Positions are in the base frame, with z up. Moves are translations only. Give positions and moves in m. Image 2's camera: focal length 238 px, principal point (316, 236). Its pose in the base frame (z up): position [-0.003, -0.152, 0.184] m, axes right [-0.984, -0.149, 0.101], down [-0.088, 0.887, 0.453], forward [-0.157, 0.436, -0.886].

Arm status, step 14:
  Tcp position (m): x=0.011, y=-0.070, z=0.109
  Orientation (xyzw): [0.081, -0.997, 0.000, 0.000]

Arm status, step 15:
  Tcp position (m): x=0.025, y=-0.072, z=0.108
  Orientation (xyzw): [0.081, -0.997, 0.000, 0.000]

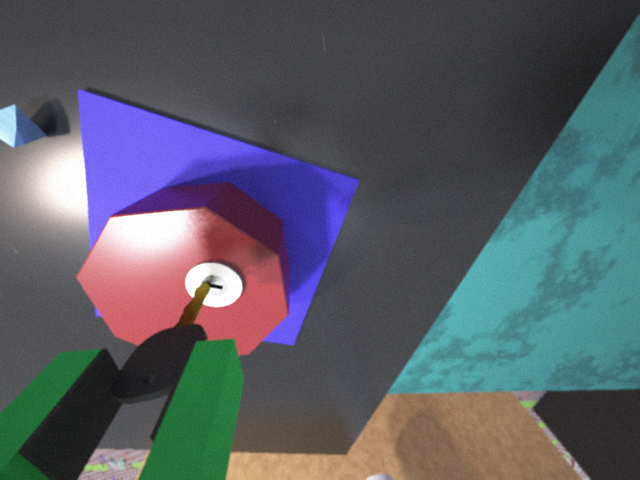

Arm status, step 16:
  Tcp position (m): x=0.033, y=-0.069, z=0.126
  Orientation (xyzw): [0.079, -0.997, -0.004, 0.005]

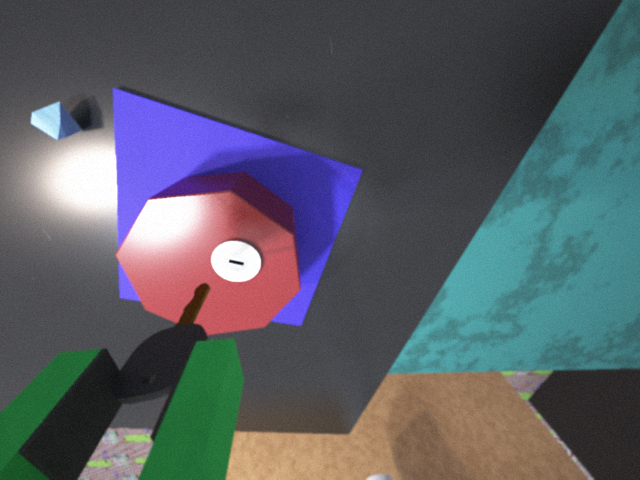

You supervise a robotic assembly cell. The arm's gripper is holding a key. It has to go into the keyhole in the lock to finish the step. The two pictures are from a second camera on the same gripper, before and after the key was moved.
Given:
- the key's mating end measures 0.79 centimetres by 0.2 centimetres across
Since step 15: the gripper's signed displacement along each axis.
x=0.008, y=0.003, z=0.018
